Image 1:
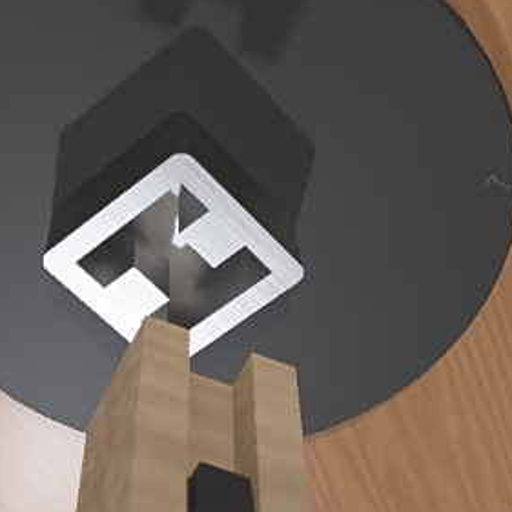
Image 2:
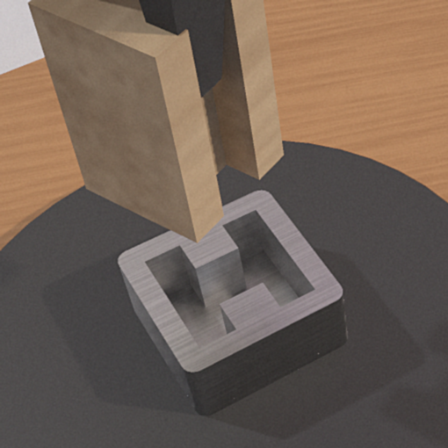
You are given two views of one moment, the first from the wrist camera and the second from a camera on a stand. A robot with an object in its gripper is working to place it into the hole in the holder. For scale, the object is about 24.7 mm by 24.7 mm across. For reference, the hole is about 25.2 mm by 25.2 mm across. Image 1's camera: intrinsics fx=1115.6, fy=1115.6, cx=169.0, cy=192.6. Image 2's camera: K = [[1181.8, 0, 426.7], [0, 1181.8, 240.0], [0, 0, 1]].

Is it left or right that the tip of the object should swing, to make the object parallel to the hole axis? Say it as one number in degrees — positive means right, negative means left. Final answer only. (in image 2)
1

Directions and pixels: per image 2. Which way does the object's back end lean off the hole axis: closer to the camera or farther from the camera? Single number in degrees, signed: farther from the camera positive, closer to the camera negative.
1

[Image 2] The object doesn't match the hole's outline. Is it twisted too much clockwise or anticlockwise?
anticlockwise

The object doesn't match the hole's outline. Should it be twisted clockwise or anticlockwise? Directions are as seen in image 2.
clockwise

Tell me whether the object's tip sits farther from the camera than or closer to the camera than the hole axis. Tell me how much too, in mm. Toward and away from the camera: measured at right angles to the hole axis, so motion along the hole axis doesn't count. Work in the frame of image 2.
0.9 mm closer

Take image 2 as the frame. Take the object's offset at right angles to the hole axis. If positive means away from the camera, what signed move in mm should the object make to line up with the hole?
+0.9 mm
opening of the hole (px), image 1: (173, 267)
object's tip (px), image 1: (188, 398)
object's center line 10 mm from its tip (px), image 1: (187, 444)
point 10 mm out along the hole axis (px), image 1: (174, 300)
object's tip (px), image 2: (186, 171)
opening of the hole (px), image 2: (229, 275)
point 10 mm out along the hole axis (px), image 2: (221, 243)
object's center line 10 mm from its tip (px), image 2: (177, 130)
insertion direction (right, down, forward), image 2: [0.01, 0.64, 0.77]
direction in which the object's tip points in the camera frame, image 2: [0.00, 0.66, 0.75]
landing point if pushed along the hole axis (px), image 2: (213, 282)
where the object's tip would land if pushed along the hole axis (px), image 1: (186, 279)

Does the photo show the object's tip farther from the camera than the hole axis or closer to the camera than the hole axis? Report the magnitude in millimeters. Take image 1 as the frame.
2.6 mm farther

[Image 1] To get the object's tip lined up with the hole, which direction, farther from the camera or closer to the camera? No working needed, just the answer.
closer
